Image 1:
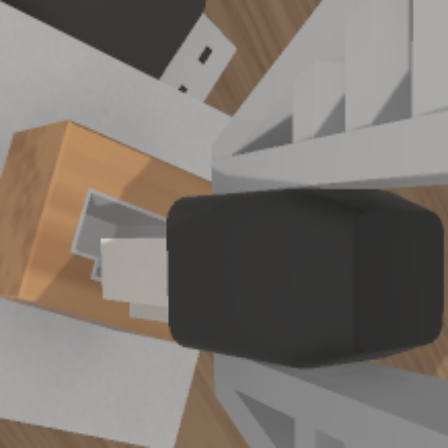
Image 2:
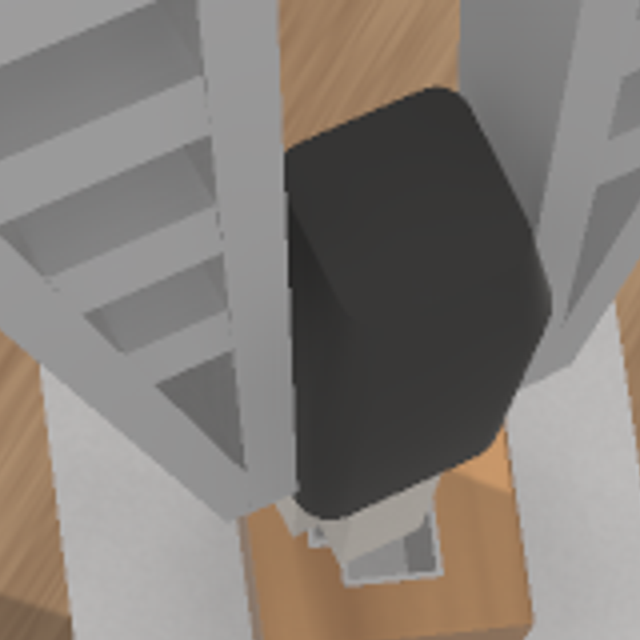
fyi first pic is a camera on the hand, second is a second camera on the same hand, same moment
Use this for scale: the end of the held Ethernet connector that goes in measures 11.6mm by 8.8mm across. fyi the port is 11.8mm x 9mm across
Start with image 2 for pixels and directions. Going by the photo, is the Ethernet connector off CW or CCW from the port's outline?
It's off 19° CCW.

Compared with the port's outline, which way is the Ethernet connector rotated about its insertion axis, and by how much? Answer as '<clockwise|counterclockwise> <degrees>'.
counterclockwise 19

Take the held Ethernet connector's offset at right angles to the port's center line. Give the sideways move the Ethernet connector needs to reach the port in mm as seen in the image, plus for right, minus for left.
+3.2 mm

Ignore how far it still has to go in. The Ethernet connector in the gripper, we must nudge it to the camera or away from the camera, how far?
Away from the camera, 1.3 mm.
